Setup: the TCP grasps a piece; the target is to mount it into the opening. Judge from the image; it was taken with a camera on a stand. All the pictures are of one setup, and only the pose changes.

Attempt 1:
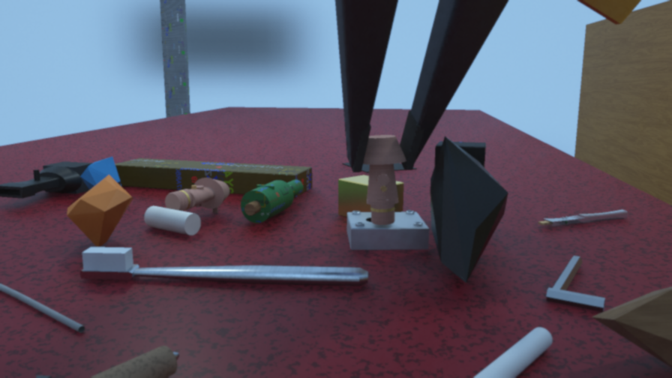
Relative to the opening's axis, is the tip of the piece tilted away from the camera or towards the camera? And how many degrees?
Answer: 1° away

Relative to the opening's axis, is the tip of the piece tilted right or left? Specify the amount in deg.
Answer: 3° right

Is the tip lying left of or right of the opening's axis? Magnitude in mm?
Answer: 3.3 mm right
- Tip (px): [383, 222]
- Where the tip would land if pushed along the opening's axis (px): [383, 225]

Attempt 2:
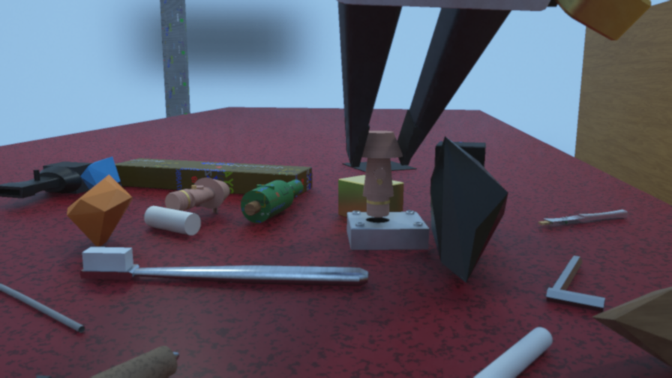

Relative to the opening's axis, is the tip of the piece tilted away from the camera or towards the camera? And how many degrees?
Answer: 0°

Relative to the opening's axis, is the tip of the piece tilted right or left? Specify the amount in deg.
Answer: 0°

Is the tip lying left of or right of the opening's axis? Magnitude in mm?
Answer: 0.0 mm
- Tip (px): [377, 214]
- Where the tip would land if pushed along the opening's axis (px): [377, 219]

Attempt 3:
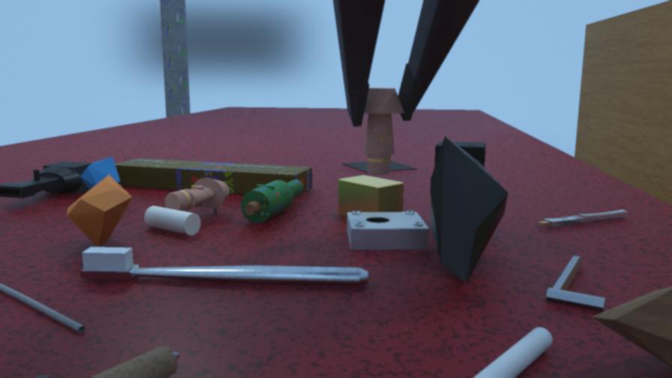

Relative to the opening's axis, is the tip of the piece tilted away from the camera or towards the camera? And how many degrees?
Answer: 0°

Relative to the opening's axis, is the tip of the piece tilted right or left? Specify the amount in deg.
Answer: 0°

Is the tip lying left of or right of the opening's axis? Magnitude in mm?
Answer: 0.0 mm
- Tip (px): [378, 173]
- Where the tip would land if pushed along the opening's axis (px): [377, 219]

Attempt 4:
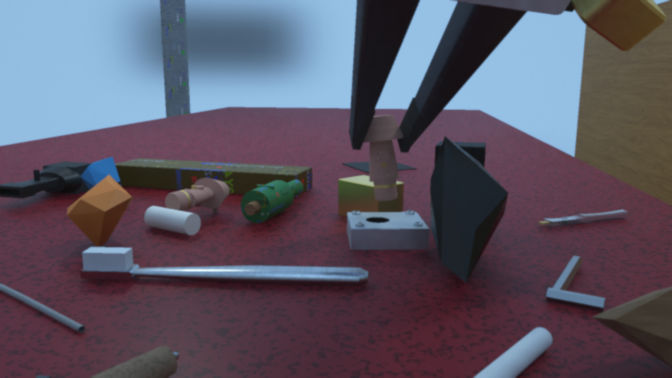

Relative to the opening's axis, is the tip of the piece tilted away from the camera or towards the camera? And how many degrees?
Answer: 2° towards

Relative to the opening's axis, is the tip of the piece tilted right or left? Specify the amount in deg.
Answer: 7° right

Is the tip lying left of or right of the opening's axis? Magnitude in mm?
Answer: 5.1 mm right
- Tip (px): [386, 198]
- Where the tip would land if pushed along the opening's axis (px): [386, 218]

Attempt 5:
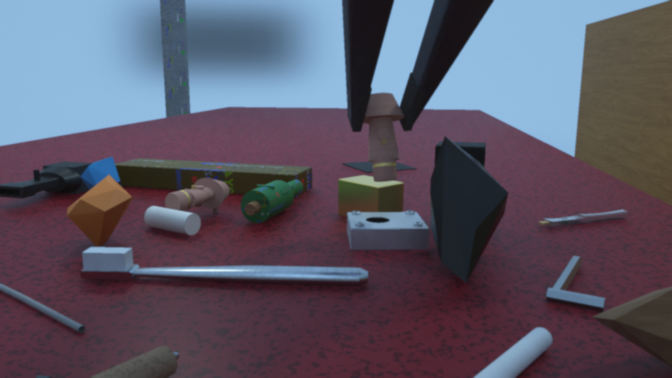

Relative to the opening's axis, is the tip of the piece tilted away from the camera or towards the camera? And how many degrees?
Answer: 16° towards

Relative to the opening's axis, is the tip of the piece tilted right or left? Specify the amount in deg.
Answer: 6° right

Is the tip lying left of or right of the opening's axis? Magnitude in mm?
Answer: 4.2 mm right
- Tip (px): [385, 180]
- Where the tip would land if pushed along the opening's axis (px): [384, 224]

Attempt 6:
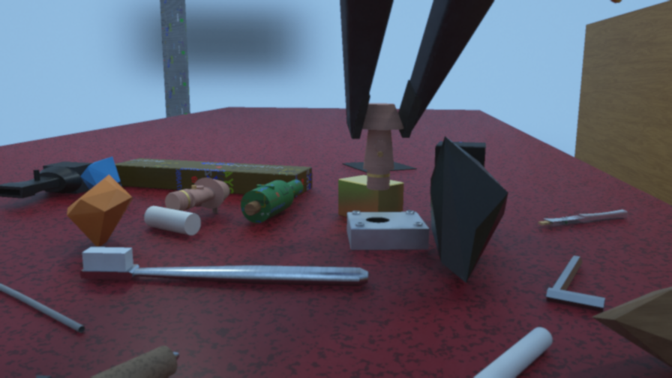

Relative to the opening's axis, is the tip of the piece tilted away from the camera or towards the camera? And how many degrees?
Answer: 1° away

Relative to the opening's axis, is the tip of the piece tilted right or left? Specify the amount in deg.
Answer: 0°

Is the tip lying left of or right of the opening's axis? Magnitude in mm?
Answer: 0.1 mm left
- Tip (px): [378, 188]
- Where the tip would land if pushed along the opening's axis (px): [377, 219]

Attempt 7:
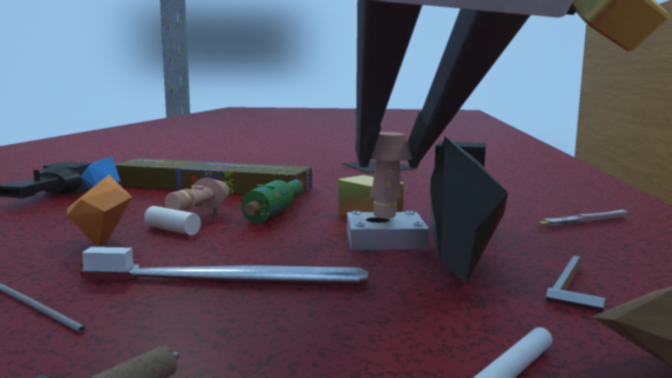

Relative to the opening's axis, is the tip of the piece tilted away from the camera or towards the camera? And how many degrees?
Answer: 3° away

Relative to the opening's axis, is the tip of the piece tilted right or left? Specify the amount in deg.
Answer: 2° left

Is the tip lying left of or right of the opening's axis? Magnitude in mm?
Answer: 4.1 mm right
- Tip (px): [384, 215]
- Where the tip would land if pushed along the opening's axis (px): [384, 219]

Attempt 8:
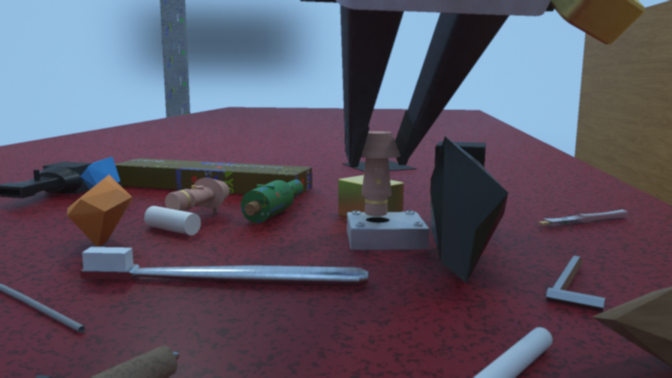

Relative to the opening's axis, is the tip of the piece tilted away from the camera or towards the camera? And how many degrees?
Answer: 0°

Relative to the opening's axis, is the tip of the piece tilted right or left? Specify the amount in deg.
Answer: 0°

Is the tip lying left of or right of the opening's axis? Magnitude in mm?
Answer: 1.1 mm left
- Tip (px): [376, 213]
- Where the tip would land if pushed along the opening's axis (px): [376, 217]
